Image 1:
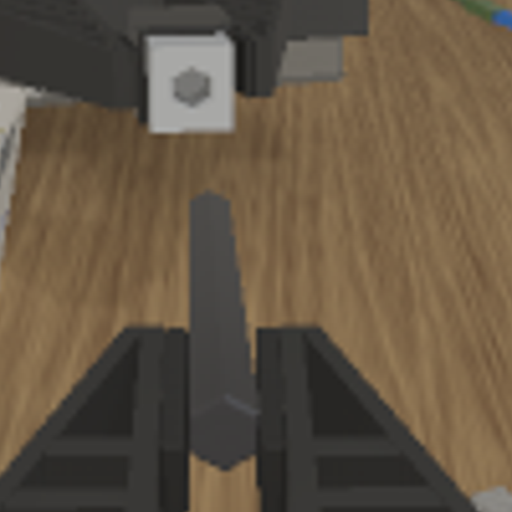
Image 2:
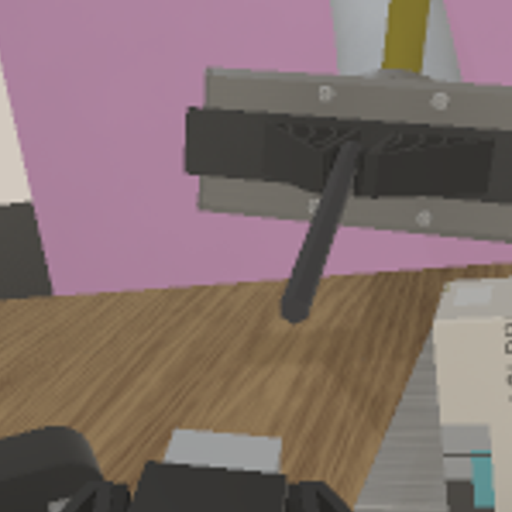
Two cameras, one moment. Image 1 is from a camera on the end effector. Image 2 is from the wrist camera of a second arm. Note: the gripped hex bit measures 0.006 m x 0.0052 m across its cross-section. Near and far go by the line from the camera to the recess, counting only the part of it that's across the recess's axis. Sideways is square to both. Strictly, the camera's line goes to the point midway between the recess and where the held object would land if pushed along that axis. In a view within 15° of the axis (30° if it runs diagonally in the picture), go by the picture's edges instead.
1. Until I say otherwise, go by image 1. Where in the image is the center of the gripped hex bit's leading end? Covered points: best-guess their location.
x=208, y=212
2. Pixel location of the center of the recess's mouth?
x=192, y=89
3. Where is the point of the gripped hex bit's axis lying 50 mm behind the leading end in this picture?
x=217, y=331
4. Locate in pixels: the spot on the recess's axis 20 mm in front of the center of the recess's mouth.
x=206, y=122
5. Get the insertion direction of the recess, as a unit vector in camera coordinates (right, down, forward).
[-0.12, -0.26, 0.96]
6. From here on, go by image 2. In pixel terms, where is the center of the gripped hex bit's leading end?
x=293, y=312
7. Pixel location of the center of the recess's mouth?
x=227, y=480
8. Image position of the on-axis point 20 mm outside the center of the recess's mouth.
x=246, y=401
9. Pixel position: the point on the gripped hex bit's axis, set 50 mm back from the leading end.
x=336, y=193
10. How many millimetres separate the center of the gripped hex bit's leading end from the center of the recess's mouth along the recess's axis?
55 mm
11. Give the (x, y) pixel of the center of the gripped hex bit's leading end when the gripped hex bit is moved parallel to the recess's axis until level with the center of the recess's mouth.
x=258, y=494
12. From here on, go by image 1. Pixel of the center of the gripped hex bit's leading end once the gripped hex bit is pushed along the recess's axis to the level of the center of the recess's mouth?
x=167, y=100
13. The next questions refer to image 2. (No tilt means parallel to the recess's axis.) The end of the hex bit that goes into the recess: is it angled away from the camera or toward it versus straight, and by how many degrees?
Away from the camera, 8°
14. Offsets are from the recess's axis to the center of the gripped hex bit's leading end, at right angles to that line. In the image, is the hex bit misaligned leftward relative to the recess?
No
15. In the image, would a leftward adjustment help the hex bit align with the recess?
Yes
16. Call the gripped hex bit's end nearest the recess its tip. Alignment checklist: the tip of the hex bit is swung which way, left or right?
left
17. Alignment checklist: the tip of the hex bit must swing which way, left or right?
right
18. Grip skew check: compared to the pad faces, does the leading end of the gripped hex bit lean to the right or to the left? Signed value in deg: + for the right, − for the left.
1
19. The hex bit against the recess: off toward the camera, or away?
away
